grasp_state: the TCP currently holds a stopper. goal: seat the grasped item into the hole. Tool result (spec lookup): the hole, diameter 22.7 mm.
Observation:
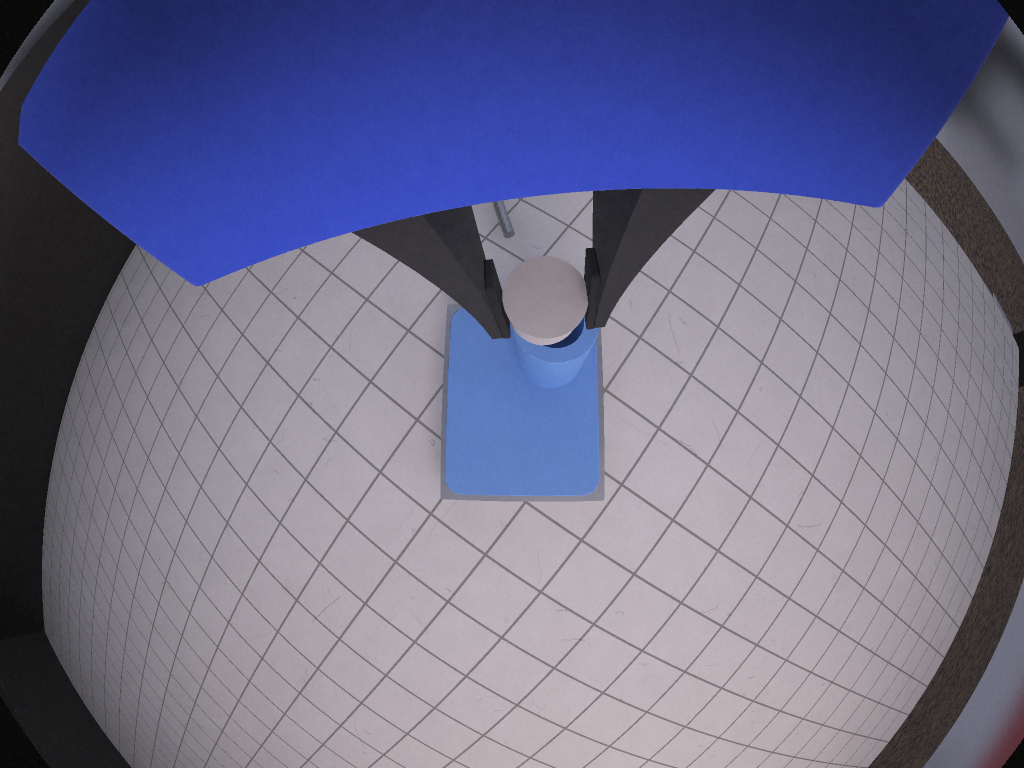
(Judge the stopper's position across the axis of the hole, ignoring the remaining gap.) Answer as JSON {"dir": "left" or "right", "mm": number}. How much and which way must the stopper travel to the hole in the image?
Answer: {"dir": "right", "mm": 5.2}
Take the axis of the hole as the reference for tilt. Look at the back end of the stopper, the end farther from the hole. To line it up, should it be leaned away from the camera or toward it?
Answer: Away
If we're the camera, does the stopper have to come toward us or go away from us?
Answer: away from us
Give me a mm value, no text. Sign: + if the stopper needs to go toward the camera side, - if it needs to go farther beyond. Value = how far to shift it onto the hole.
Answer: -6.7
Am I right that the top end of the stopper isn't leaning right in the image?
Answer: No
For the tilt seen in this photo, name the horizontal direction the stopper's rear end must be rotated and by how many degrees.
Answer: Left, 1.7°
